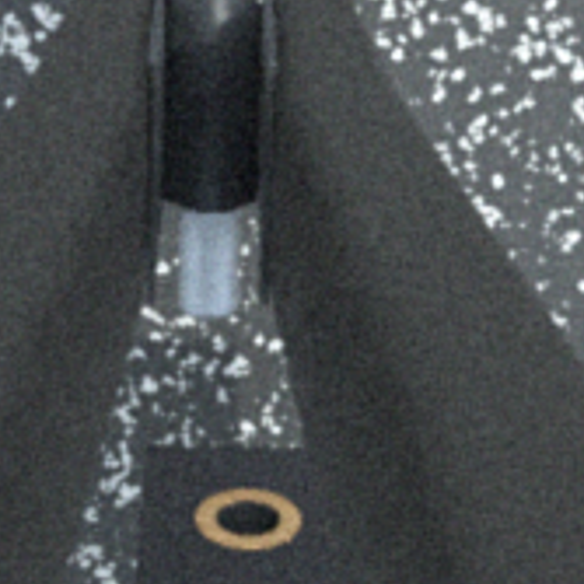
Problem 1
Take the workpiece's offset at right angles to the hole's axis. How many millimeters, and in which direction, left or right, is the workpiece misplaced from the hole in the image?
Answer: 4.1 mm, left
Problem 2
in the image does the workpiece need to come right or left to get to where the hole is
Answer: right
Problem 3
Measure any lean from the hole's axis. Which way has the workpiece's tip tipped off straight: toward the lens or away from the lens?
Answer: Toward the lens, by 6°.
